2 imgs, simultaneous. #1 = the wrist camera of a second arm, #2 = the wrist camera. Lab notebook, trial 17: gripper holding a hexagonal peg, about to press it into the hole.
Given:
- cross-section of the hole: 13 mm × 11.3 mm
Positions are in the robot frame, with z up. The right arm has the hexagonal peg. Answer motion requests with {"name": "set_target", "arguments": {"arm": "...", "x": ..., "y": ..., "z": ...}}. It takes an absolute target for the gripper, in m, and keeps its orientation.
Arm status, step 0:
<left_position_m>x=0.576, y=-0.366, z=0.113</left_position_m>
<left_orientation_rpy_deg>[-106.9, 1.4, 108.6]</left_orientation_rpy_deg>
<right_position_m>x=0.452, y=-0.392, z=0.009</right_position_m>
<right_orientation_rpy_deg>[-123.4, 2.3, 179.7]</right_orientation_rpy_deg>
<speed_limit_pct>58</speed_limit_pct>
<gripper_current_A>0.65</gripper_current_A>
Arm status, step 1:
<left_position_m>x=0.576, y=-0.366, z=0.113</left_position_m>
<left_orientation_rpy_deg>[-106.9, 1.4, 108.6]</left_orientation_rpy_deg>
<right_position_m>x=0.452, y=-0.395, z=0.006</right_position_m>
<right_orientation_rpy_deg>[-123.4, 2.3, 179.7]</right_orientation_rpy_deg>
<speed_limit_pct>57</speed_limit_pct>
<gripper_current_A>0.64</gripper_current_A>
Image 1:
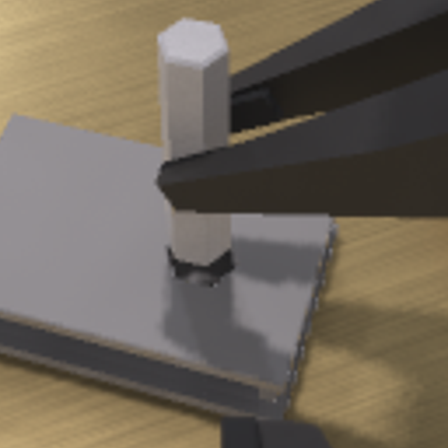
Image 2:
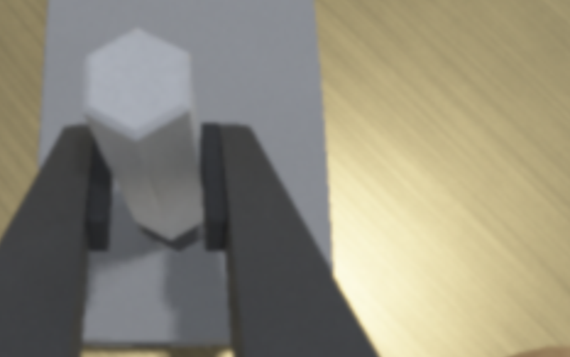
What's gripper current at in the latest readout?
0.64 A
